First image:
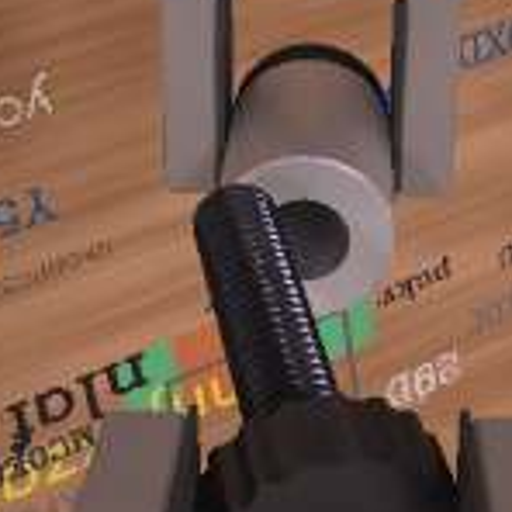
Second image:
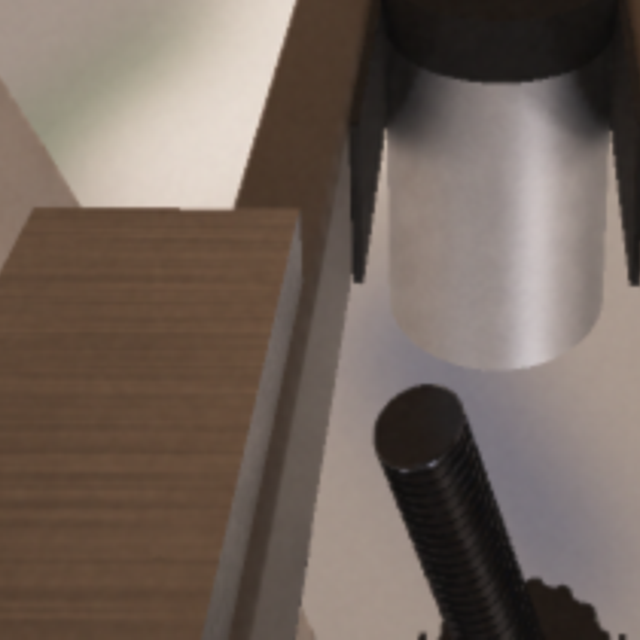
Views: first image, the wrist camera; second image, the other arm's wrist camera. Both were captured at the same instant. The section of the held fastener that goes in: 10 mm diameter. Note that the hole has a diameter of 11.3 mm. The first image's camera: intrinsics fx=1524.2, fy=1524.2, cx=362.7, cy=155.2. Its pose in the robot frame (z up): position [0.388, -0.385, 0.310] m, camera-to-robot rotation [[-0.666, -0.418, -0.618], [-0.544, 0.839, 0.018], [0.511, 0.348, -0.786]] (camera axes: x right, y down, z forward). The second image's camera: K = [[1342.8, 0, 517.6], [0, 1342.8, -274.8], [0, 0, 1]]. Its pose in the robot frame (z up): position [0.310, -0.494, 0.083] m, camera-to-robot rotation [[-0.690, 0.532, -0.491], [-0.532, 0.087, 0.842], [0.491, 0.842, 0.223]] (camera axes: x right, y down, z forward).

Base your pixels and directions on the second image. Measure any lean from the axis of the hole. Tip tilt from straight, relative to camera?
8° toward the camera.
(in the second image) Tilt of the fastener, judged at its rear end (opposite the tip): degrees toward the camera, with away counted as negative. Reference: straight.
-8°
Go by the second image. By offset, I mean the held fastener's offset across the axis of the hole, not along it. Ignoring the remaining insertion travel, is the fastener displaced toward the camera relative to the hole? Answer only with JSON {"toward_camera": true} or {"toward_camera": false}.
{"toward_camera": true}
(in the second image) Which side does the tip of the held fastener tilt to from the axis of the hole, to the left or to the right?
left
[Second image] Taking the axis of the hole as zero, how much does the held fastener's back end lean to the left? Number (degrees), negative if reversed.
-14
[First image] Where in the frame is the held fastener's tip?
(233, 217)
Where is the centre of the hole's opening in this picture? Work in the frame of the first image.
(303, 240)
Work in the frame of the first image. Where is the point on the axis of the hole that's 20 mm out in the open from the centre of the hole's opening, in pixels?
(298, 326)
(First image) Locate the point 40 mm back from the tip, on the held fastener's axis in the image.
(307, 461)
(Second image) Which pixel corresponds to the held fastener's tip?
(417, 423)
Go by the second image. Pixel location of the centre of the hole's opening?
(496, 293)
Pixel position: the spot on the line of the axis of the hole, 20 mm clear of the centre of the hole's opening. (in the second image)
(494, 446)
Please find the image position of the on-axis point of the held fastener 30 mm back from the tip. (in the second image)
(486, 605)
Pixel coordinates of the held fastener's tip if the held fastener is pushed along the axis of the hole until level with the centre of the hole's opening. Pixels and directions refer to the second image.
(416, 347)
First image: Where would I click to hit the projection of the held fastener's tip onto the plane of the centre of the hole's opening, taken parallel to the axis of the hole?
(239, 181)
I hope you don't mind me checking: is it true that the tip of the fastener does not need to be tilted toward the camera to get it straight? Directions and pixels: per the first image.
Yes
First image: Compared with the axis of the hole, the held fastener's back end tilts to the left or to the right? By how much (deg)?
right, 14 deg
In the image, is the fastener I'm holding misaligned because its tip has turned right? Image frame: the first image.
No
